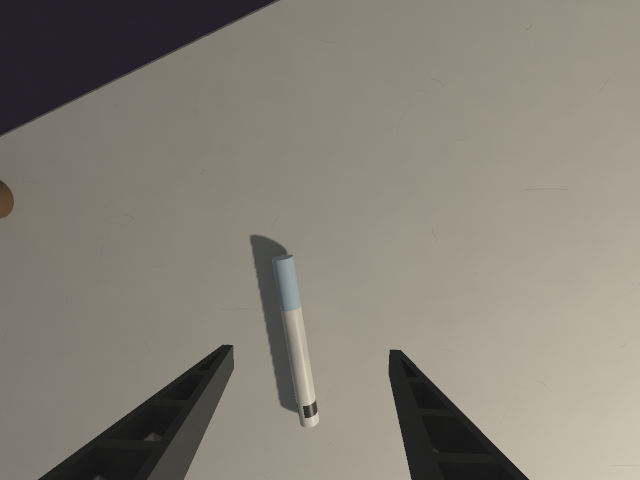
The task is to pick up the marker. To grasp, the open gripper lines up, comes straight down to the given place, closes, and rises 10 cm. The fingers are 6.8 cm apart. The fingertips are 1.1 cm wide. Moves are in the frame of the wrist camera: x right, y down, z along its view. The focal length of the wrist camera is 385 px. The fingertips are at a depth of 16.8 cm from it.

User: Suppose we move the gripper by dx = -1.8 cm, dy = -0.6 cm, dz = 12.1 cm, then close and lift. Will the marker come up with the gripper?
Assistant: No

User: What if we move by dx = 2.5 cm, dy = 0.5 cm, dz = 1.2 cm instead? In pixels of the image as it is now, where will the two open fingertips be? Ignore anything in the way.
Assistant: (292, 359) and (437, 363)

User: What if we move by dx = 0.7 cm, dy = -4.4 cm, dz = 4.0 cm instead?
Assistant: (262, 253) and (388, 255)

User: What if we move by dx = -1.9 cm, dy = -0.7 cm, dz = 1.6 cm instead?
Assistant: (202, 331) and (343, 335)

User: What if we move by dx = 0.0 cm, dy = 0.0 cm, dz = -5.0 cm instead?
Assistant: (197, 405) and (418, 414)
